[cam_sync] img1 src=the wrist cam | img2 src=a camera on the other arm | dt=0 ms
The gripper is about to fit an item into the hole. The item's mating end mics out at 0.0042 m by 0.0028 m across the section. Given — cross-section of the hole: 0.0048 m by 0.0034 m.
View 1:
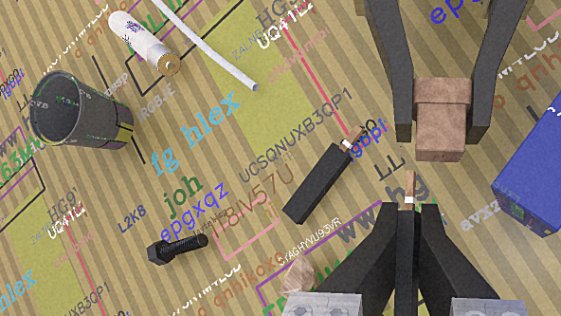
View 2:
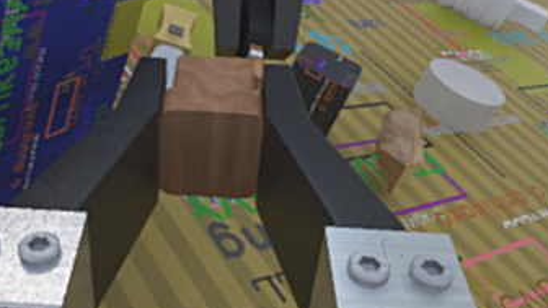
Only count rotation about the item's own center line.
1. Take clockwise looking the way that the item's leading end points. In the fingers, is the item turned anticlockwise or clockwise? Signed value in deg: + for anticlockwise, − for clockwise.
13
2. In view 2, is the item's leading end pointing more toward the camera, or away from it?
Toward
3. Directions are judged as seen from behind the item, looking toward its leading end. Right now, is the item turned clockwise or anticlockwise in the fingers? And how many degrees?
Anticlockwise, 13°
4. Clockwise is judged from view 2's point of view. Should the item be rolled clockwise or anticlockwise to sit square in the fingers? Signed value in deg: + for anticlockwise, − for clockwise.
13
